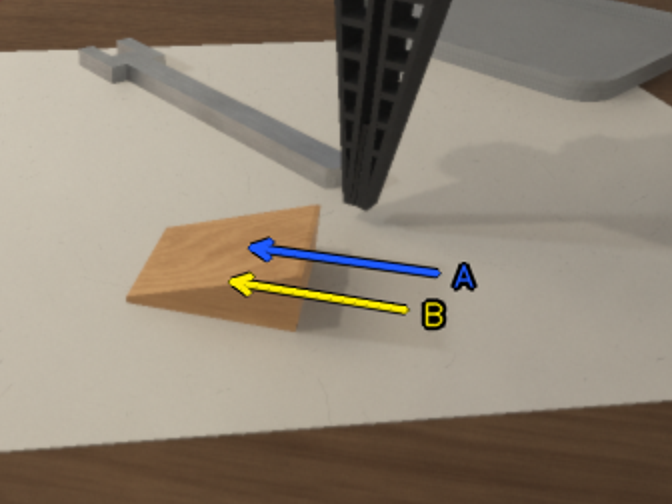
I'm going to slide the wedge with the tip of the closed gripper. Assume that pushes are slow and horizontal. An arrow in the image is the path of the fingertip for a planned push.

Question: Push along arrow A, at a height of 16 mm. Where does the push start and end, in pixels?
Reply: From (436, 273) to (253, 247)

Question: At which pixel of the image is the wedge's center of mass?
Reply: (246, 264)

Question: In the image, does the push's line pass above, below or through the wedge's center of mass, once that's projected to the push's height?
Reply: Through it

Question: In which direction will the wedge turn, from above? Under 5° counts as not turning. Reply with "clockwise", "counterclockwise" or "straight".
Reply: straight
